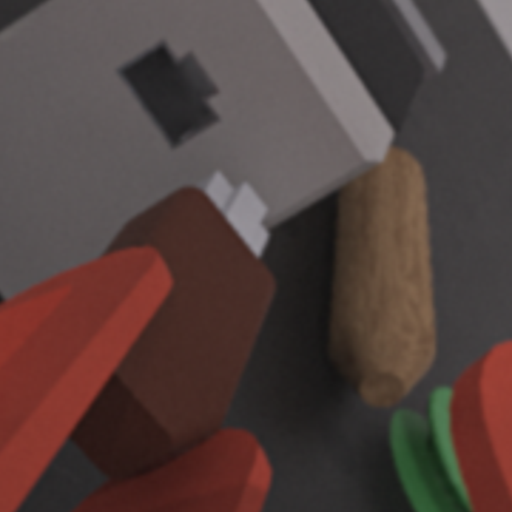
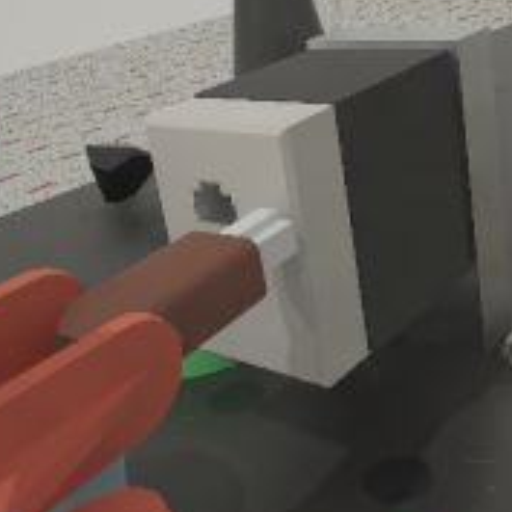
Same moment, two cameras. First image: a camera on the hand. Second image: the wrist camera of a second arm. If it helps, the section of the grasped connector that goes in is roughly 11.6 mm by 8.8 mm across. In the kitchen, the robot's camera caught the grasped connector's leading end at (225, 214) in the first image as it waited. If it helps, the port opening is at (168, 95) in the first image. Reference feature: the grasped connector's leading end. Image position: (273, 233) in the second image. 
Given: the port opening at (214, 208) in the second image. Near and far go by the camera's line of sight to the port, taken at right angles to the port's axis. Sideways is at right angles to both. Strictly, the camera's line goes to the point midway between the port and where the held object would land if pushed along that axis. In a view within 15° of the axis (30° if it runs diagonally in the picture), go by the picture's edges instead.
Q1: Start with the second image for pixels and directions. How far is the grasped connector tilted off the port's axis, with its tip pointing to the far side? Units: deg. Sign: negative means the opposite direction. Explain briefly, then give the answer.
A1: If it were straight, the grasped connector would be seen about 48° from end-on
It's seen about 45° from end-on
Its back end leans 48 - 45 = 3° to the near side, so its tip points to the far side
Final answer: 3
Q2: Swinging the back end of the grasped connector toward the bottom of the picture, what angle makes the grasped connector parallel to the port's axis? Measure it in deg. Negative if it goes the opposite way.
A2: -2
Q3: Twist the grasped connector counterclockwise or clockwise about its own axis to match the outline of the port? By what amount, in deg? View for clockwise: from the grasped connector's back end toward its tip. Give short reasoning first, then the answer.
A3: Across its tip, its midline runs from (269, 213) to (277, 252)
Matched to the port, that would run from (270, 213) to (276, 252)
So it's rolled about 1° counterclockwise
Final answer: Clockwise, 1°
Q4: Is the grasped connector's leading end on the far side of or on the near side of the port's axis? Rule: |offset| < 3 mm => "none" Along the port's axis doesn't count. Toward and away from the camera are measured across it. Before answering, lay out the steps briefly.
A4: The second image: tip at (273, 233), port at (214, 208)
The first image: tip at (225, 214), port at (168, 95)
Let g be the gap along the axis, d the offset away from the second image's camera, and s the offset downward in the second image
s ≈ 10.8 mm
In the second image it looks -8.2 mm out along the axis: 0.77 g + 0.63 d - 0.02 s = -8.2
In the first image it looks 17.8 mm across the axis (down is positive): -0.92 d + 0.39 s = 17.8
Solving: g = 1.7 mm, d = -14.8 mm
Final answer: Near side
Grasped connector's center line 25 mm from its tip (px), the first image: (180, 293)
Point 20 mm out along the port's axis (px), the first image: (118, 133)
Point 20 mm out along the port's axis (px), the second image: (147, 243)
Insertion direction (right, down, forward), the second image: [0.61, -0.35, 0.71]
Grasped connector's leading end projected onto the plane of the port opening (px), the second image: (278, 230)
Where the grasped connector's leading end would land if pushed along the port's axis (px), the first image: (228, 210)
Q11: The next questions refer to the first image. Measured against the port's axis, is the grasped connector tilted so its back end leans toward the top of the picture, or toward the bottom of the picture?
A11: Down
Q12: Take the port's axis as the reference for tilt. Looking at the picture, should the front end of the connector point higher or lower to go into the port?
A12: lower
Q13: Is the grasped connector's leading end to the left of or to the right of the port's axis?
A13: Right
